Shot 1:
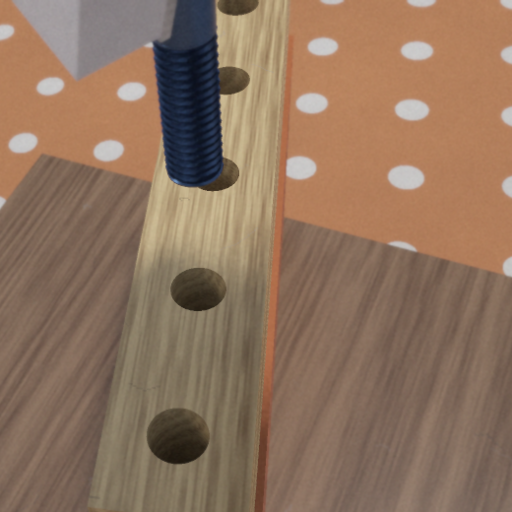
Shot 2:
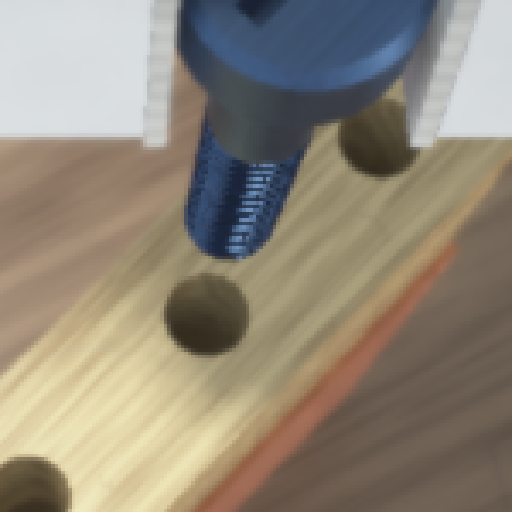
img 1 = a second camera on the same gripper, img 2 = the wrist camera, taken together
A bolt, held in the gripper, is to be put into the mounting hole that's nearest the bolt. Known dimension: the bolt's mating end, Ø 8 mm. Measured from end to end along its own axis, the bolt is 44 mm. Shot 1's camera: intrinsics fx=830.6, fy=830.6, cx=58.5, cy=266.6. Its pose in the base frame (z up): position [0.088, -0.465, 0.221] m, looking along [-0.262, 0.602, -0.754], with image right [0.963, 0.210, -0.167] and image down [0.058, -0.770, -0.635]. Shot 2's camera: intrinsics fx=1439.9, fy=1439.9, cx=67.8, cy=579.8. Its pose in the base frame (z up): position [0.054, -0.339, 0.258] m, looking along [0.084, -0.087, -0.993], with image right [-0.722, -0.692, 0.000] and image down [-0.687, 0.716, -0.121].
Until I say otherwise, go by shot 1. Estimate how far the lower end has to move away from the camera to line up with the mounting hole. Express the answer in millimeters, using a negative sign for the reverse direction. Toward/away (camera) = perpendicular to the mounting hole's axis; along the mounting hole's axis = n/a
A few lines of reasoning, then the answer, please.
Shot 1: lower end at [194, 169], mounting hole at [198, 288]
Shot 2: lower end at [229, 218], mounting hole at [206, 315]
Let g be the gap along the axis, d the offset away from shot 1's camera, and s the offset to the right in shot 1
s ≈ 0.6 mm
In shot 1 it looks 16.6 mm out along the axis: 0.62 g + 0.79 d = 16.6
In shot 2 it looks 8.3 mm out along the axis: 0.31 g - 0.91 d + 0.28 s = 8.3
Solving: g = 26.6 mm, d = 0.1 mm
Answer: -0.1
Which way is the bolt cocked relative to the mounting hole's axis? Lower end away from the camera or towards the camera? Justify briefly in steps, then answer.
Lower end at [194, 169]
20 mm back along its center line: [185, 46]
If it were straight, that would be at [187, 49]
The difference has a component of 3.2 px away from the camera
At about 4.99 px/mm, that's 3.2 / 4.99 = 0.6 mm
Its rear end leans asin(0.6 / 20) = 2° that way, so its lower end points towards the camera
Answer: Towards
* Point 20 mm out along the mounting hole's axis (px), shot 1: [192, 203]
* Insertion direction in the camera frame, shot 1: [0.17, 0.64, 0.75]
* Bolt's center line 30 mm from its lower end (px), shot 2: [277, 62]
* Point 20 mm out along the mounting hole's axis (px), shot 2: [227, 247]
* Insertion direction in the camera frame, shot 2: [0.00, 0.12, 0.99]
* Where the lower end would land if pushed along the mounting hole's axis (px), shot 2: [201, 313]
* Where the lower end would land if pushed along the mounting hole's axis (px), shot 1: [201, 287]
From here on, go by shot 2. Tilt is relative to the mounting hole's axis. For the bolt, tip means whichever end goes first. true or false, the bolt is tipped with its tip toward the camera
false
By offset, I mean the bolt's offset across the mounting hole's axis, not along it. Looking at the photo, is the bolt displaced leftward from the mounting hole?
Yes
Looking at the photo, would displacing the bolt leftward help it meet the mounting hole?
No
